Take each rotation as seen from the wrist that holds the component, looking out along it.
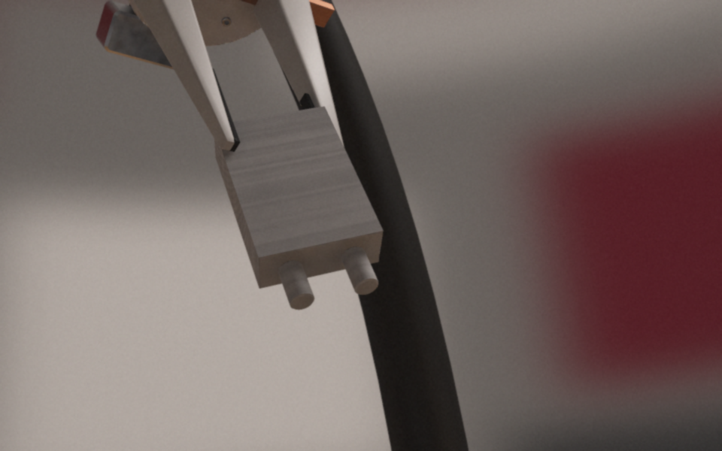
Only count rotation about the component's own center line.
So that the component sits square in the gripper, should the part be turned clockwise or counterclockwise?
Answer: counterclockwise
